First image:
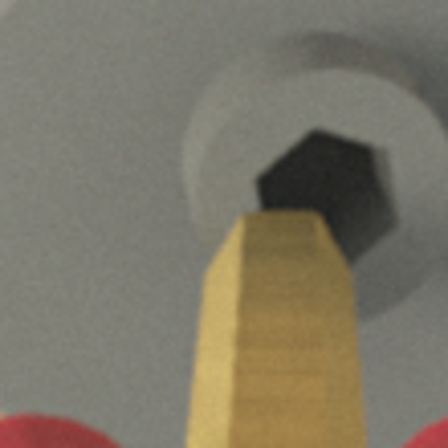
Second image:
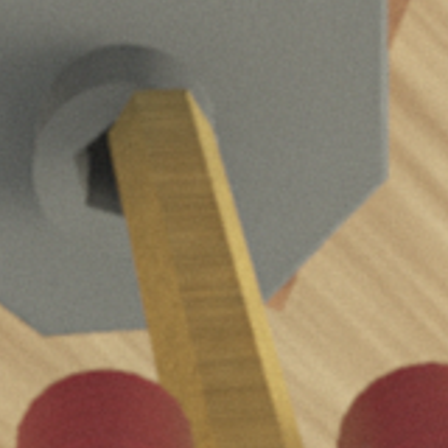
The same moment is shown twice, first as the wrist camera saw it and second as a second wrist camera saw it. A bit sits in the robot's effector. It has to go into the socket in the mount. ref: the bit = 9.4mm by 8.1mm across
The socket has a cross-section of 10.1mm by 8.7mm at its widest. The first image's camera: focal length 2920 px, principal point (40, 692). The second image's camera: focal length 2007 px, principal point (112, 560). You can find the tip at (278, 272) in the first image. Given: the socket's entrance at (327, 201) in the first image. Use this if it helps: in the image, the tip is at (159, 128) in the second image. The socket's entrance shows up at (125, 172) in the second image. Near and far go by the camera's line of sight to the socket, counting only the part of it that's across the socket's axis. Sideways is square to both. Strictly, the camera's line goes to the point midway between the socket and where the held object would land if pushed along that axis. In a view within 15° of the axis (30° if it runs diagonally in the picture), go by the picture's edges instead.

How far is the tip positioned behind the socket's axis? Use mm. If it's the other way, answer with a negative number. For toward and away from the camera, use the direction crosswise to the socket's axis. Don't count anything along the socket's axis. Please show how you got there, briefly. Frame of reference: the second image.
The second image: tip at (159, 128), socket at (125, 172)
The first image: tip at (278, 272), socket at (327, 201)
Let g be the gap along the axis, d the offset away from the second image's camera, and s the offset to the right in the second image
s ≈ 3.1 mm
In the second image it looks -4.0 mm out along the axis: 0.39 g + 0.92 d - 0.02 s = -4.0
In the first image it looks 3.0 mm out along the axis: 0.31 g - 0.87 d - 0.38 s = 3.0
Solving: g = 0.7 mm, d = -4.6 mm
Answer: -4.6

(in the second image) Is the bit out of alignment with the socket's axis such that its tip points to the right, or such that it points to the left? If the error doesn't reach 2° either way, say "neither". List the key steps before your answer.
Tip at (159, 128)
30 mm back along its center line: (201, 300)
If it were straight, that would be at (161, 273)
The difference has a component of 40.6 px to the right
At about 12.71 px/mm, that's 40.6 / 12.71 = 3.2 mm
Its tail end leans asin(3.2 / 30) = 6° that way, so its tip points to the left
Answer: Left

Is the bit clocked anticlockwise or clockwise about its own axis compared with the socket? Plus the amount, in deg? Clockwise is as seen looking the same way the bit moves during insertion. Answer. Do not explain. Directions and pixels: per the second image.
19° anticlockwise

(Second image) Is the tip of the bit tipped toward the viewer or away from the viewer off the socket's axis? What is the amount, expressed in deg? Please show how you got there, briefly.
If it were straight, the bit would be seen about 22° from end-on
It's seen about 27° from end-on
Its tail end leans 27 - 22 = 5° away from the viewer, so its tip points toward the viewer
Answer: 5° toward
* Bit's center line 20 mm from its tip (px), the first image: (278, 352)
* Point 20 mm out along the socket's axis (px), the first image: (367, 301)
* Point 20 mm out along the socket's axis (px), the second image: (123, 266)
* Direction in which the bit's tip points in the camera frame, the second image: [-0.09, -0.62, 0.78]
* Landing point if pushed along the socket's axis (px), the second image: (159, 125)
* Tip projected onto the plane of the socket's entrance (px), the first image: (277, 269)

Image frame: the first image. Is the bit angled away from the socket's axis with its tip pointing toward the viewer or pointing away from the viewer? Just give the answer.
Away

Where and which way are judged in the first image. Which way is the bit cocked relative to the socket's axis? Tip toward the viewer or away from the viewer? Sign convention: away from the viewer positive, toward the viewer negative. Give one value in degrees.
7
